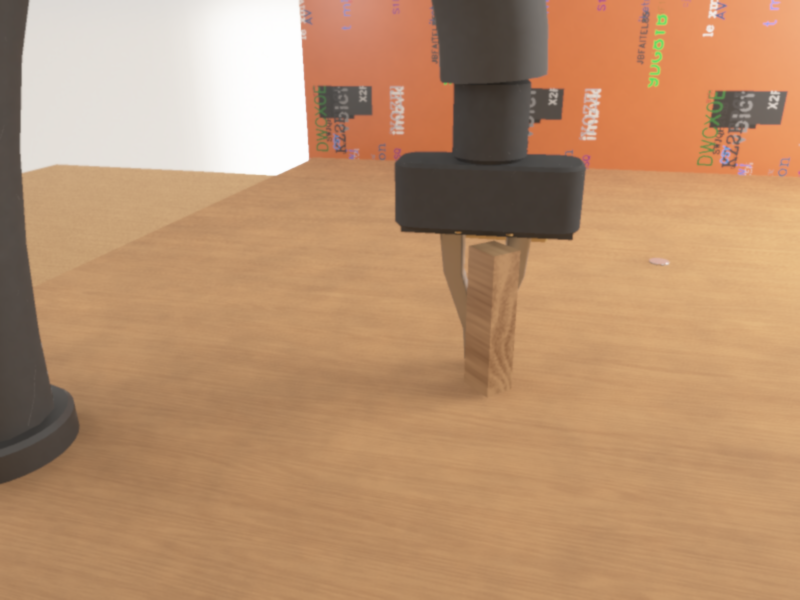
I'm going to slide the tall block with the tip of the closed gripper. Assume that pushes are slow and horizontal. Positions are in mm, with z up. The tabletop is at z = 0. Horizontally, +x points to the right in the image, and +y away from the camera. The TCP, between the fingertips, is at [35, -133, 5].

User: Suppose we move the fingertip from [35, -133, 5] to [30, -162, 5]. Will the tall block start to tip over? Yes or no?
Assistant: No
